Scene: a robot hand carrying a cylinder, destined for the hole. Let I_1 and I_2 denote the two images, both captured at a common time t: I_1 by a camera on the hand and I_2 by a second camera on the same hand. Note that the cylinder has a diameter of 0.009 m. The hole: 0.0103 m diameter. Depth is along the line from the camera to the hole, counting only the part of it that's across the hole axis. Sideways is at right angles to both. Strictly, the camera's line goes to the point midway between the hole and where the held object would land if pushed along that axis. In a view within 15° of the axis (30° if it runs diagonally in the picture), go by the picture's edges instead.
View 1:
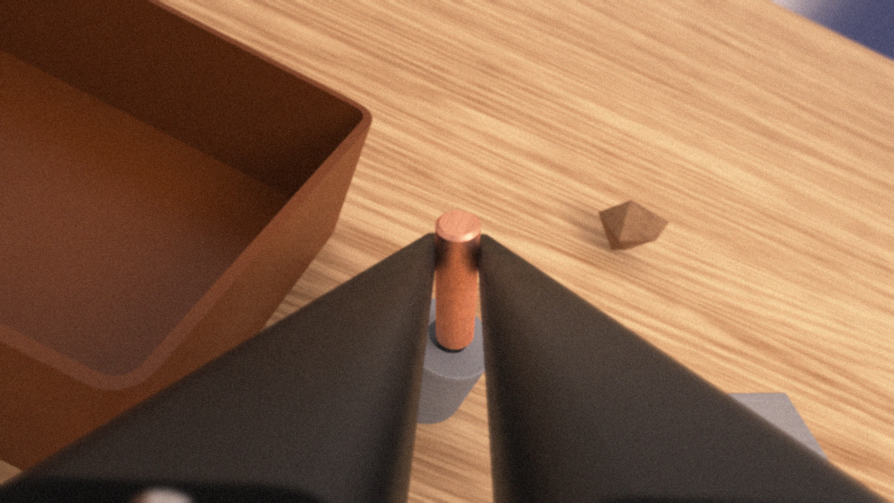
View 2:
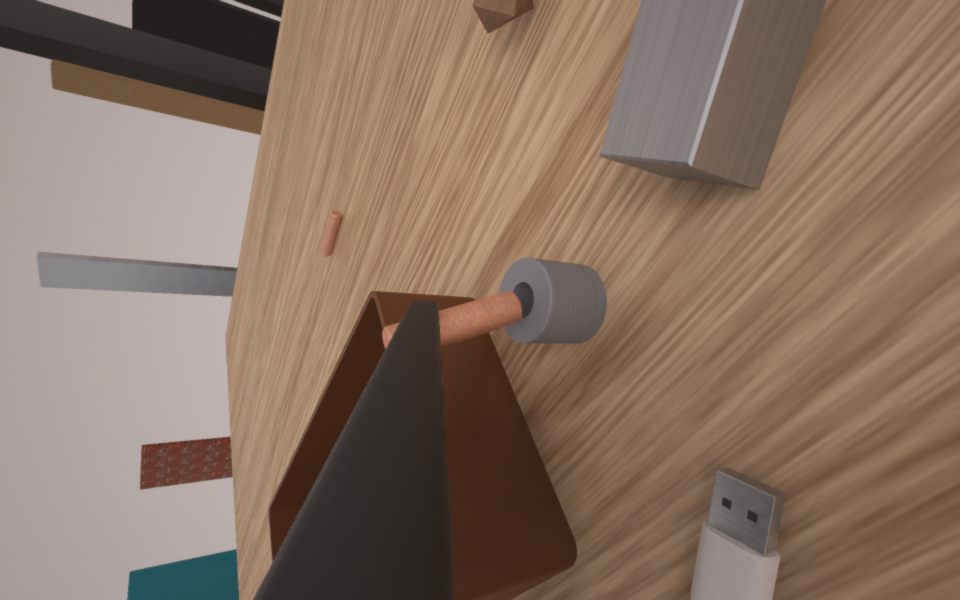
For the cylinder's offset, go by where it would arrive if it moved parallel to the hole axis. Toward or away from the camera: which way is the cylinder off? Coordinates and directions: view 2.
Toward the camera
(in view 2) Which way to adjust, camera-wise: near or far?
Far.
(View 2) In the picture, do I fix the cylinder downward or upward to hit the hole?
Fix it upward in the picture.
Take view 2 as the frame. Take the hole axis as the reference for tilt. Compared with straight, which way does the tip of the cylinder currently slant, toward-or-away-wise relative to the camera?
Toward the camera
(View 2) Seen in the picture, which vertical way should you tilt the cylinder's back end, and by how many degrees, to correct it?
Up, 18°
